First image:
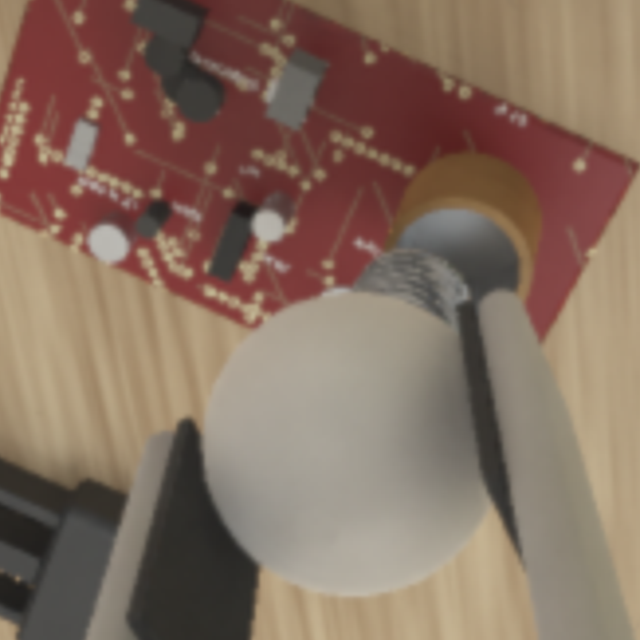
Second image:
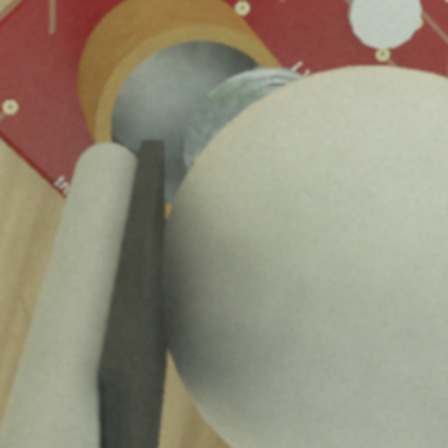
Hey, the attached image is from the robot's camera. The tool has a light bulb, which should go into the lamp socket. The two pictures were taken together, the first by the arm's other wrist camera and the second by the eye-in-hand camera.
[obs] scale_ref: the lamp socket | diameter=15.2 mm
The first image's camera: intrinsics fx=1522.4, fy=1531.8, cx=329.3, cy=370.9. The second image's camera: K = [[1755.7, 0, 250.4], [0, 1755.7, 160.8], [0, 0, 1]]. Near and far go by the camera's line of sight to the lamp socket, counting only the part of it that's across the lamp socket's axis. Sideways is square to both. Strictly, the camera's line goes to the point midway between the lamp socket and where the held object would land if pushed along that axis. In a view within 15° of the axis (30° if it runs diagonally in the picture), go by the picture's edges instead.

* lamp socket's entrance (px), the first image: (456, 269)
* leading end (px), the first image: (413, 300)
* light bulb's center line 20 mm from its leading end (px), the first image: (377, 386)
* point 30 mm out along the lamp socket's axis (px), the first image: (419, 393)
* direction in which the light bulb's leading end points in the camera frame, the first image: [0.23, -0.48, 0.85]
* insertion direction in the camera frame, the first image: [0.19, -0.47, 0.86]
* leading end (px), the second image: (261, 144)
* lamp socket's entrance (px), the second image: (197, 125)
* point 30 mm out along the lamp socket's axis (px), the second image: (266, 248)
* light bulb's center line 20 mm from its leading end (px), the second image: (327, 225)
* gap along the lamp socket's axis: 5.7 mm
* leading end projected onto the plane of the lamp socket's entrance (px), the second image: (248, 124)
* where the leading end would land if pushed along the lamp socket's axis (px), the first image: (420, 279)

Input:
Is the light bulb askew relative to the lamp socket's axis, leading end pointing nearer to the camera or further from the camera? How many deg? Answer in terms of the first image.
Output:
2° nearer

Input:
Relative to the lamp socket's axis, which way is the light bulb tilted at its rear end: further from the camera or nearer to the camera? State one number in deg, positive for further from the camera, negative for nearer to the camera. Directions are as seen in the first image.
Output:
2

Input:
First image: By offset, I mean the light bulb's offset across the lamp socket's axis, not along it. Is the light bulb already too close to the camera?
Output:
No

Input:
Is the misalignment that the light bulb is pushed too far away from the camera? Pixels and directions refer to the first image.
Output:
Yes

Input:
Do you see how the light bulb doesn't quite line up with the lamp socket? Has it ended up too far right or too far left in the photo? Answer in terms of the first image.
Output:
It's ended up too far left.

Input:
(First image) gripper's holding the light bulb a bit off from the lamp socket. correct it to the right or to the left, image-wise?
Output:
to the right
